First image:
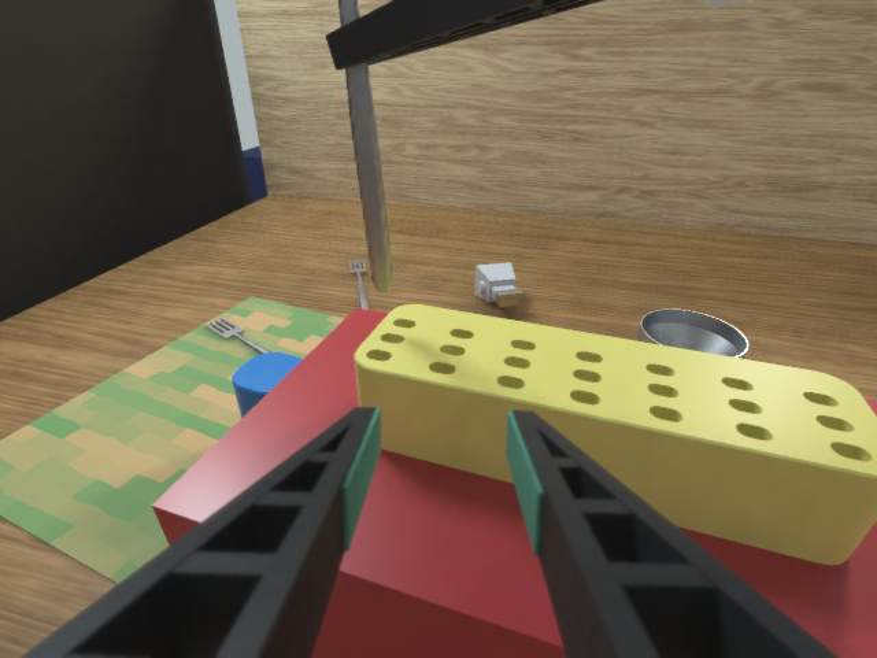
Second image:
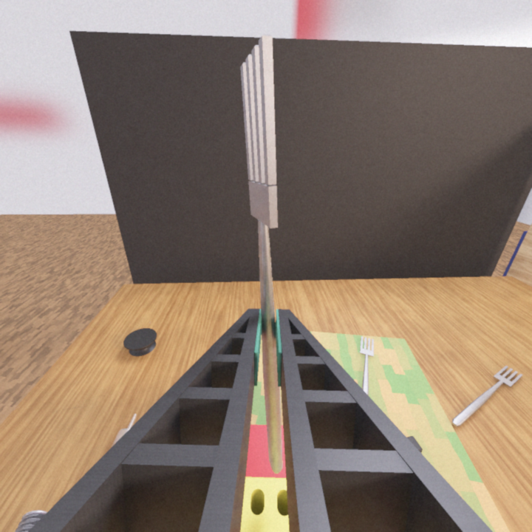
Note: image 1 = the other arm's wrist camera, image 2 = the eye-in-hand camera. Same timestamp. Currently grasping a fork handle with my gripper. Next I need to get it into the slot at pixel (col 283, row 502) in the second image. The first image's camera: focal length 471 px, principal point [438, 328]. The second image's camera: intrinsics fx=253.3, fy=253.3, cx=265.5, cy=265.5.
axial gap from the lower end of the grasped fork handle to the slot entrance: 0.0160 m
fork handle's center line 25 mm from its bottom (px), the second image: [274, 432]
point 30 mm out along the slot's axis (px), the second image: [286, 467]
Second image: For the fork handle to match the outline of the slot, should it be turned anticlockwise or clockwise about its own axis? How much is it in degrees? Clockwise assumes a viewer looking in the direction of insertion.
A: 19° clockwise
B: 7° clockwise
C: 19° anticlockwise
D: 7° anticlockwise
A
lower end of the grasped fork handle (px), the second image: [275, 467]
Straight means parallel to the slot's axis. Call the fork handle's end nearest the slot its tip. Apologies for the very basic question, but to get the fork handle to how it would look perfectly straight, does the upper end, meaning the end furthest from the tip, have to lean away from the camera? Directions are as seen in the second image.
No
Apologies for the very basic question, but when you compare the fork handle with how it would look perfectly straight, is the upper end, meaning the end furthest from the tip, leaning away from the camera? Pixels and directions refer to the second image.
Yes
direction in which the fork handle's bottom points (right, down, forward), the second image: [0.05, 0.92, 0.40]
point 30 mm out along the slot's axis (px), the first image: [402, 254]
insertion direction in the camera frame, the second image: [-0.01, 0.90, 0.44]
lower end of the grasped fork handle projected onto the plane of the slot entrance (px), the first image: [385, 325]
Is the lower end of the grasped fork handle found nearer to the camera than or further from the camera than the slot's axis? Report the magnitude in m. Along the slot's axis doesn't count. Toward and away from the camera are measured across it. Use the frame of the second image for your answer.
0.0059 m further
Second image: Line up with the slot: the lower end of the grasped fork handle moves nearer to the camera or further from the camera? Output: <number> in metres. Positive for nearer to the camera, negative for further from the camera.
0.0059
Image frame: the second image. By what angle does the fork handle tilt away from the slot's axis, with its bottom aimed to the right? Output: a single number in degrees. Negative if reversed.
4
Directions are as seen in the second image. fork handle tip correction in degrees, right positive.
-4
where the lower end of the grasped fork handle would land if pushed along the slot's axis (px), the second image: [275, 485]
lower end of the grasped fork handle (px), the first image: [384, 289]
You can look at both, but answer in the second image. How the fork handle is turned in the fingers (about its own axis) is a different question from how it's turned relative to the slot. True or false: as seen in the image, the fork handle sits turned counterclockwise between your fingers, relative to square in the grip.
True
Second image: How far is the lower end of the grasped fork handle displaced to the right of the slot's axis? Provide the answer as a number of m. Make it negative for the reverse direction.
-0.0048
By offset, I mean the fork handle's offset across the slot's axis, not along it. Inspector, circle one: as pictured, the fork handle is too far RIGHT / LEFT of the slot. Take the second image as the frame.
Left
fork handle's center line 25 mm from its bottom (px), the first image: [376, 228]
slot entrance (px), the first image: [404, 323]
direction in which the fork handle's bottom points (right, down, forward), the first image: [0.05, 0.84, 0.54]
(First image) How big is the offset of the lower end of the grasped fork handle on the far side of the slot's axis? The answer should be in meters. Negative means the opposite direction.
-0.0011
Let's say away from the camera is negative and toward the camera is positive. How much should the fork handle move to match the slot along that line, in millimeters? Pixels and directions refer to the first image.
-1.1 mm
